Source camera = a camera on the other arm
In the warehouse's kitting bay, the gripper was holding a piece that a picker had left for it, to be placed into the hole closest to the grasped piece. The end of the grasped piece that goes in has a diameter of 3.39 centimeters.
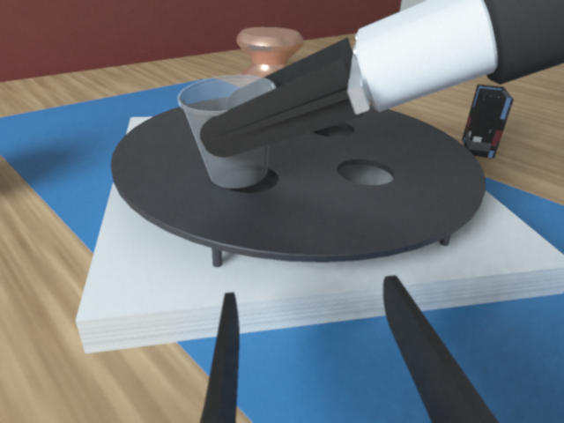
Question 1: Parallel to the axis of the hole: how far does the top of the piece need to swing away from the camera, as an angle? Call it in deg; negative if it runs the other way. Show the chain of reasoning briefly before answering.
If it were straight, the piece would be seen about 63° from end-on
It's seen about 59° from end-on
Its top leans 63 - 59 = 4° closer to the camera, so its bottom points farther from the camera
Final answer: 4

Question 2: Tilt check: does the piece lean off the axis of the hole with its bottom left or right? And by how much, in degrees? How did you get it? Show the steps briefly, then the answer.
Bottom at [238, 172]
30 mm back along its center line: [232, 126]
If it were straight, that would be at [238, 124]
The difference has a component of 6.1 px left
At about 1.81 px/mm, that's 6.1 / 1.81 = 3.4 mm
Its top leans asin(3.4 / 30) = 7° that way, so its bottom points right
Final answer: 7° right

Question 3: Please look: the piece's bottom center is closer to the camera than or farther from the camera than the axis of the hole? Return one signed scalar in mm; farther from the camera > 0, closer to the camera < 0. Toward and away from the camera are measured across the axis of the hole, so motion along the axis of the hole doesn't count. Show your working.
Bottom at [238, 172], hole at [248, 177]
Gap along the axis ≈ 2.4 mm
Pushed straight in, it lands at [238, 176]
Its miss has a component of 1.9 px farther from the camera
Scale that way ≈ 0.78 px/mm
Offset = 1.9 / 0.78 = 2.4 mm
Final answer: 2.4

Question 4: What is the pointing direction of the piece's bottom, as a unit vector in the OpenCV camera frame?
[0.07, 0.80, 0.59]
